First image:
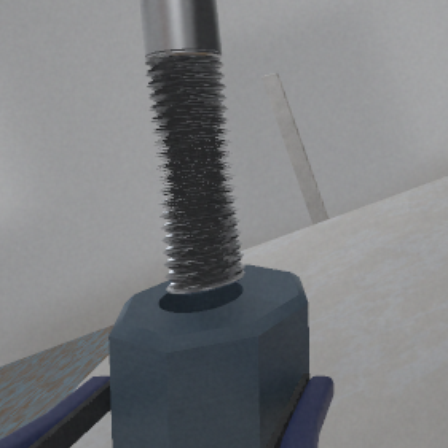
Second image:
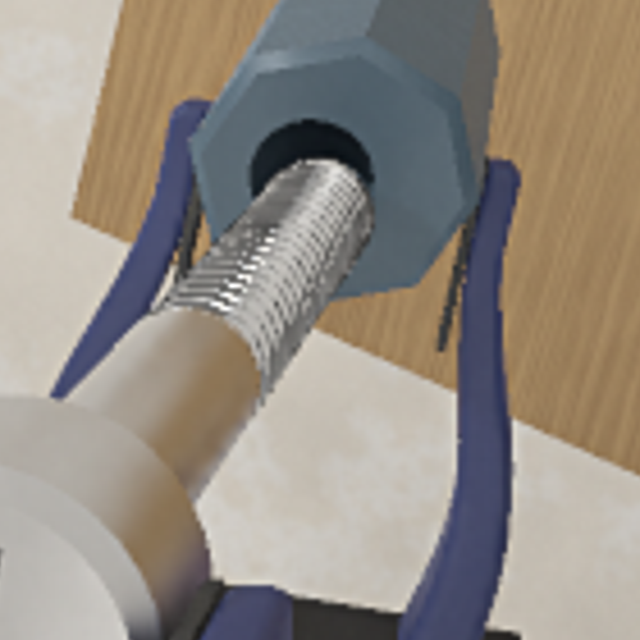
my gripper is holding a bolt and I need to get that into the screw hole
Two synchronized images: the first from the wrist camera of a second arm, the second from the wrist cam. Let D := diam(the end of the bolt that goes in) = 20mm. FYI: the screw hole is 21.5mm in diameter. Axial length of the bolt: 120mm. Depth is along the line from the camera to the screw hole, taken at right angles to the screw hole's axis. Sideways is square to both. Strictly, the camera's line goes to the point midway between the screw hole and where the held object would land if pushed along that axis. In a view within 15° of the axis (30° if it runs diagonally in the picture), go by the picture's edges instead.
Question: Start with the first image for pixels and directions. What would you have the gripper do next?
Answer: Tilt the bolt's back end 4° right and 9° towards the camera, pivoting on its tip. Shift the bolt 1 mm left and 5 mm away from the camera. Then guide it straight in.
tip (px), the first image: (207, 283)
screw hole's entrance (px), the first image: (202, 295)
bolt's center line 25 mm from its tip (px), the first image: (198, 192)
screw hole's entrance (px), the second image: (311, 177)
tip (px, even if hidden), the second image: (321, 212)
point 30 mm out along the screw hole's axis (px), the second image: (276, 264)
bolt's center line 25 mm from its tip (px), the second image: (276, 268)
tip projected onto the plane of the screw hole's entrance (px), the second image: (325, 200)
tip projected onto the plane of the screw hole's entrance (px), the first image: (207, 300)
